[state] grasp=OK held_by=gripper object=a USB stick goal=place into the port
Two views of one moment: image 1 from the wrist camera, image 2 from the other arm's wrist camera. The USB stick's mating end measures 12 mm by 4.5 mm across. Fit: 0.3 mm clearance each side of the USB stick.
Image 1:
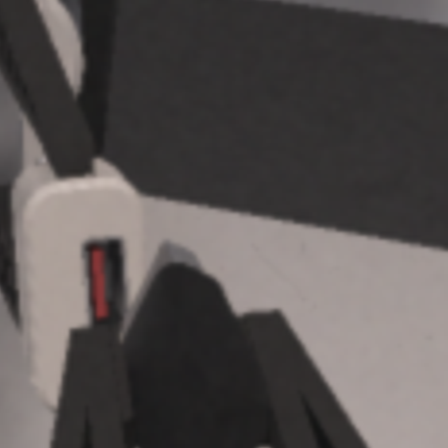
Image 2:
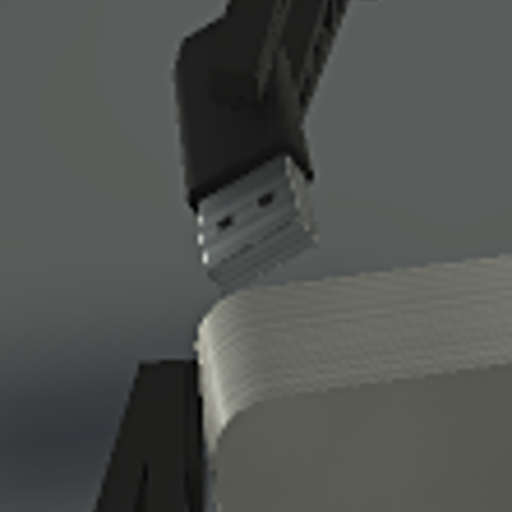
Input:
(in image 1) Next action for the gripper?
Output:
Tilt the USB stick's rear end 6° right and 2° toward the top of the picture, pivoting on its tip. Twist it 30° counterclockwise, as seen from its rear end. Shift the USB stick 2 mm left and 6 mm toward the bottom of the picture. Then guide it straight in.

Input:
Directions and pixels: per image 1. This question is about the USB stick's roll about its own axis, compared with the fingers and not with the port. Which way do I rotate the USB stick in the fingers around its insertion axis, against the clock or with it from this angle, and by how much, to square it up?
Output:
Against the clock, 30°
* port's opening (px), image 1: [106, 284]
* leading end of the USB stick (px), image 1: [158, 288]
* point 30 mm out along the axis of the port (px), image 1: [152, 356]
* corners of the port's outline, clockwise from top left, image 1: [85, 242], [121, 238], [127, 326], [91, 331]
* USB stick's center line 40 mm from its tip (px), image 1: [206, 431]
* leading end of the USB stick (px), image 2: [262, 257]
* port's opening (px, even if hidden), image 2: [361, 368]
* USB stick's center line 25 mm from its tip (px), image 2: [239, 124]
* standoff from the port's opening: 24 mm
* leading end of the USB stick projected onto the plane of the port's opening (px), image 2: [297, 399]
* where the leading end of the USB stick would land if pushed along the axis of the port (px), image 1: [121, 240]
